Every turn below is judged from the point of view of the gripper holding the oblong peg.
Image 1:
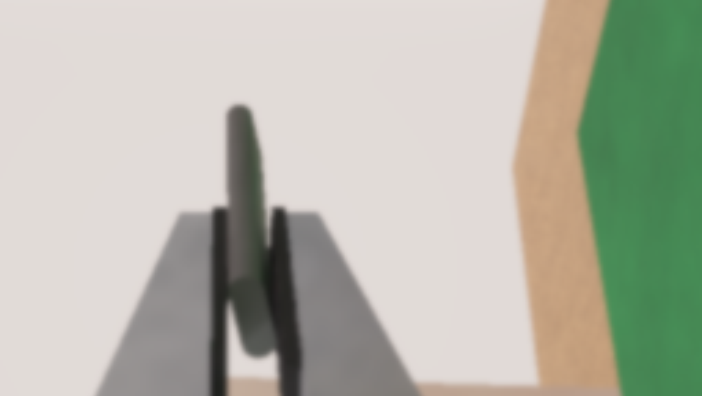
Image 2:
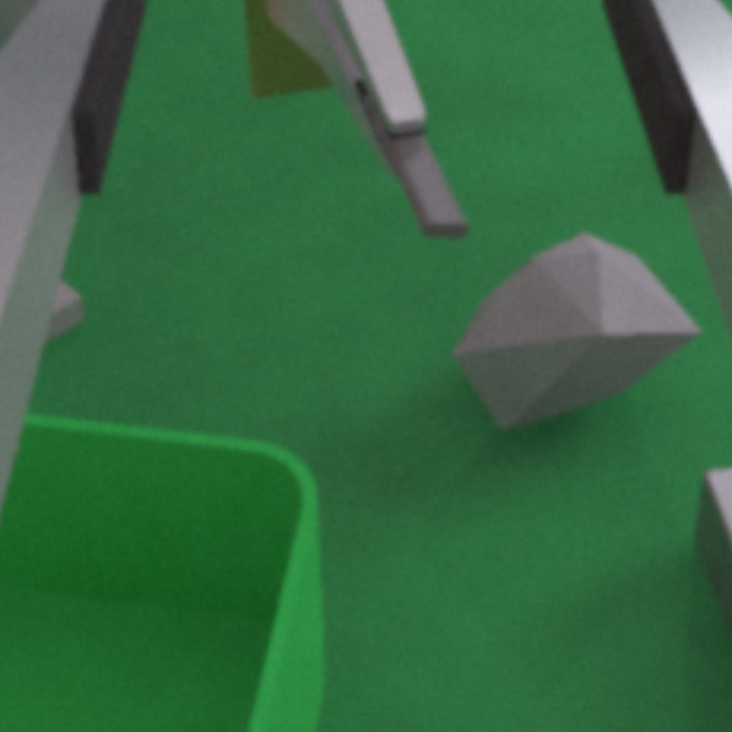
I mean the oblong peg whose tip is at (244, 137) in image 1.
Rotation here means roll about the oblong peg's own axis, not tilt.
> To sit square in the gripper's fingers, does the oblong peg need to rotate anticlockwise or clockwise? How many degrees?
Clockwise, 13 degrees
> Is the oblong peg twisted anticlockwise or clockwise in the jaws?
Anticlockwise
